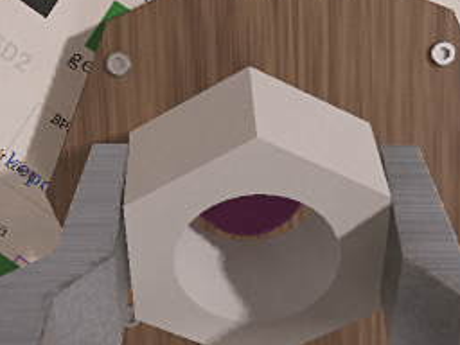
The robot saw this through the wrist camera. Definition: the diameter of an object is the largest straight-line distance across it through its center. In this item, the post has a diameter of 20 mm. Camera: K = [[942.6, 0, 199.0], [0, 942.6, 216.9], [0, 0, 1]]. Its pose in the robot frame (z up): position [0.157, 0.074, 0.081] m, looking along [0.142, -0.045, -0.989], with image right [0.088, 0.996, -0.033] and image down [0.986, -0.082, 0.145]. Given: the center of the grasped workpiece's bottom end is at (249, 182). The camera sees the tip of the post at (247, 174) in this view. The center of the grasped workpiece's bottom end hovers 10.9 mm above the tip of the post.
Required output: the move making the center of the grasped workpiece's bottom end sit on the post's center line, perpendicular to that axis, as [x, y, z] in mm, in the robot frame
[-0.1, -0.2, 0.0]

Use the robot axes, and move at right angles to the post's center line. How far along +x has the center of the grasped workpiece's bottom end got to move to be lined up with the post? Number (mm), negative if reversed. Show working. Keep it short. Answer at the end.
Move right ≈ -0.2 mm, along [0.09, 1.00, 0.00]
Move down in the image ≈ -0.1 mm, along [1.00, -0.09, 0.00]
x: -0.2 × 0.09 + -0.1 × 1.0 = -0.1 mm
Answer: -0.1

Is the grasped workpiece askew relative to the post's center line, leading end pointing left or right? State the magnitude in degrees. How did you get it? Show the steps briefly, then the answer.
Leading end at (249, 182)
10 mm back along its center line: (253, 226)
If it were straight, that would be at (251, 191)
The difference has a component of 3.0 px right
At about 7.68 px/mm, that's 3.0 / 7.68 = 0.4 mm
Its back end leans asin(0.4 / 10) = 2° that way, so its leading end points left
Answer: 2 deg left

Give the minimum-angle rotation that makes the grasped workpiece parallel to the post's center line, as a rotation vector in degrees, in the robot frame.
[0, -29, 0]

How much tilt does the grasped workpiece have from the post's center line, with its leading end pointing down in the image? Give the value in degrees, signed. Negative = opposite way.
-29

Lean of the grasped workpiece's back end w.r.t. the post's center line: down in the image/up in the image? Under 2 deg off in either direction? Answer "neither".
down

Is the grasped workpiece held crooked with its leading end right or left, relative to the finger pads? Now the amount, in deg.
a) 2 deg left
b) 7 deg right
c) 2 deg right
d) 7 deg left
a

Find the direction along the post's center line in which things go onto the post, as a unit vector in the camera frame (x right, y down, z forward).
[0.03, -0.14, 0.99]

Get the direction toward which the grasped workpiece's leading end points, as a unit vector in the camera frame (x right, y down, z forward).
[-0.01, -0.61, 0.79]

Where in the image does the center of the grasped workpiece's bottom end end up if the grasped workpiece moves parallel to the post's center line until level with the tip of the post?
(248, 175)

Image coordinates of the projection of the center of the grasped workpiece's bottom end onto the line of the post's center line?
(248, 182)
